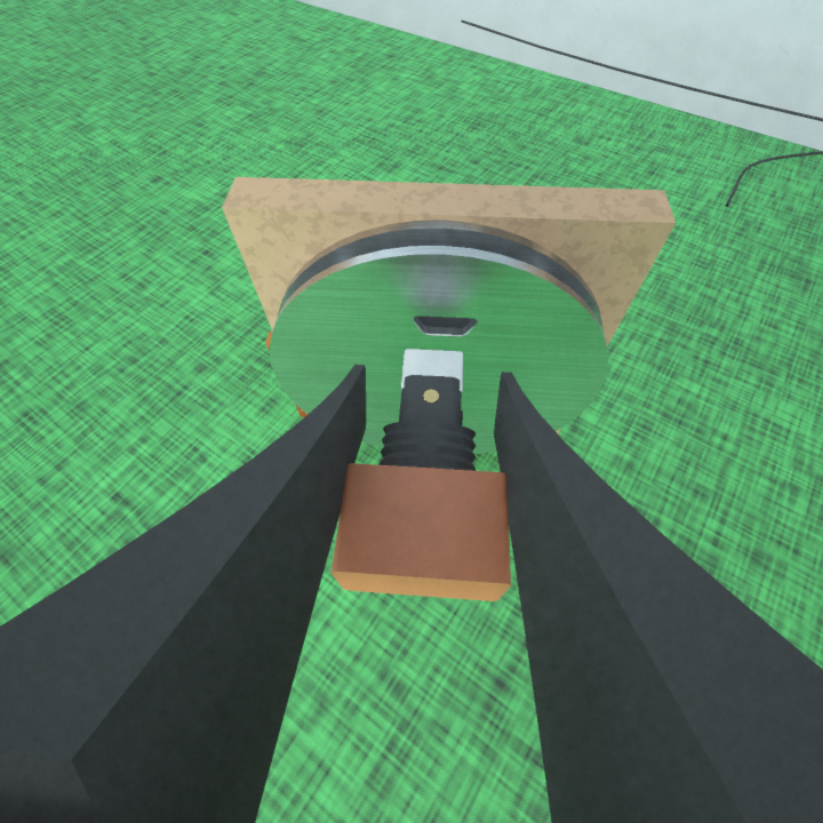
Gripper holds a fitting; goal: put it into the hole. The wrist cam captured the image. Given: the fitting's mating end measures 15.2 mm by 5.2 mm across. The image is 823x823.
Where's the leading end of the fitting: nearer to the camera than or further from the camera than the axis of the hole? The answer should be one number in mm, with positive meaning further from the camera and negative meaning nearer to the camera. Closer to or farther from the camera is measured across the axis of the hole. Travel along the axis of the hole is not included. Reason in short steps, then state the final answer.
Tip at (433, 356), hole at (444, 326)
Gap along the axis ≈ 9.2 mm
Pushed straight in, it lands at (435, 329)
Its miss has a component of 3.2 px further from the camera
Scale that way ≈ 2.46 px/mm
Offset = 3.2 / 2.46 = 1.3 mm
Answer: 1.3
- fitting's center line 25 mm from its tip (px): (428, 439)
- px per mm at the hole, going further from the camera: 2.5
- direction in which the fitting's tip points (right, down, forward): [0.07, -0.86, 0.51]
